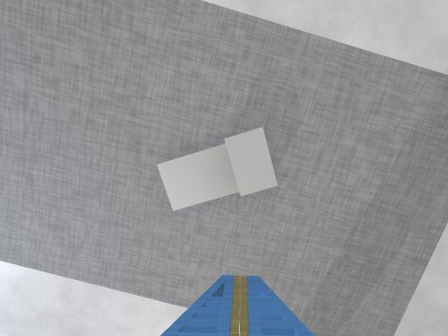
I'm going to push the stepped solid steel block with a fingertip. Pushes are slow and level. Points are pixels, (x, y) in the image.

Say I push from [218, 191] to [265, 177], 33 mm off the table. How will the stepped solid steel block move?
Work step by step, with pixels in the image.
In the image, it goes mostly right.
The center of mass is at [233, 168].
The push's line passes below the center of mass.
Pushing right, below the center of mass, turns it counterclockwise.
Answer: It slides, and turns counterclockwise by about 40° (seen from above).
